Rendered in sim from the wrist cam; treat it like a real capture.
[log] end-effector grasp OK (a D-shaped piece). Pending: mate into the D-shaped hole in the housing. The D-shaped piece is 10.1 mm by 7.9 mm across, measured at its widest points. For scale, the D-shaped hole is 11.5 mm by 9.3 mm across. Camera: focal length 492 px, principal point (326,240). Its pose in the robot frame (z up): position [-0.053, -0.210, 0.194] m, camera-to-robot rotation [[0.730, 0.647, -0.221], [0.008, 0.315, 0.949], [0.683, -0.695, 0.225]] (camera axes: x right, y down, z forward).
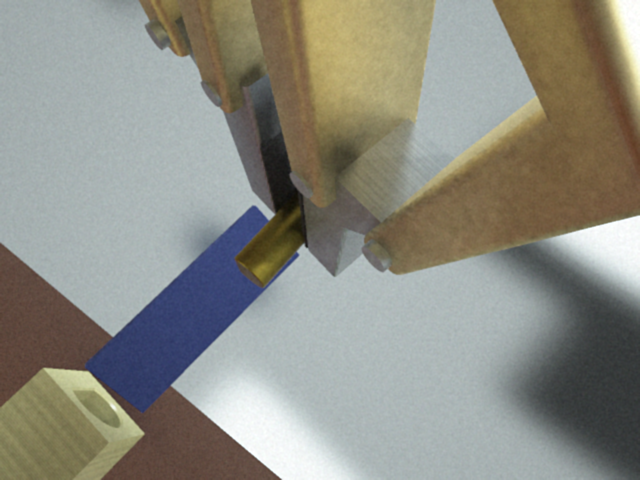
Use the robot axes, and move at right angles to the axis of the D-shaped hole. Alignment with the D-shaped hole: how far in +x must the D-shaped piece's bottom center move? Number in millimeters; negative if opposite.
1
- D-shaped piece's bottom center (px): (246,272)
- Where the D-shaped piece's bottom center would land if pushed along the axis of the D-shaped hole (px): (117,399)

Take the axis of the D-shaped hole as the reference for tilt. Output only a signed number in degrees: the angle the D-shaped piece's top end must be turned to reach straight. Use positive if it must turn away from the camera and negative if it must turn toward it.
-5

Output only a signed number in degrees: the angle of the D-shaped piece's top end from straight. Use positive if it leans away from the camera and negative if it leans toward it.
5

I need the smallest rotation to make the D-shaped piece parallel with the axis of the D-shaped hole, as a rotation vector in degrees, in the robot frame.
[4, 4, 0]
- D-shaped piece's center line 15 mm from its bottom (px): (291,223)
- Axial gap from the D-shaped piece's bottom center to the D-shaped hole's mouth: 36 mm

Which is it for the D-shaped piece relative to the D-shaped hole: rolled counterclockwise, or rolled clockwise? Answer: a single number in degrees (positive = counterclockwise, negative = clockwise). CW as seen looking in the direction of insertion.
-3

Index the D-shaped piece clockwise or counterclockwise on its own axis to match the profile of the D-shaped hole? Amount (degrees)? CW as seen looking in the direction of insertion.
Counterclockwise, 3°

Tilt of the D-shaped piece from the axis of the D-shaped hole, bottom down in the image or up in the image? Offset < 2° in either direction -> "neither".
Down
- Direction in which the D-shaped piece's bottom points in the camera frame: [-0.63, 0.72, -0.30]

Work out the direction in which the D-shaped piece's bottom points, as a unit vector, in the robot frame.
[0.07, -0.06, -1.00]

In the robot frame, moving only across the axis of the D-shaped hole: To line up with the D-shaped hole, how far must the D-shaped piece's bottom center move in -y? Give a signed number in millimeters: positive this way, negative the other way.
10

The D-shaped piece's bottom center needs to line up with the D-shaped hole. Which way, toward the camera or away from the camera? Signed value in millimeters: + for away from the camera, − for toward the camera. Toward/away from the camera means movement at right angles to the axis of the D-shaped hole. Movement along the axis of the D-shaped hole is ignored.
-10

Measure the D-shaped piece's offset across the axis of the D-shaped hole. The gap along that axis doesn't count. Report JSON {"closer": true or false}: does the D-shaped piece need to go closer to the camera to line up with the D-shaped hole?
{"closer": true}
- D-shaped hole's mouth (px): (97,403)
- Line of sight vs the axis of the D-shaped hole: 74°
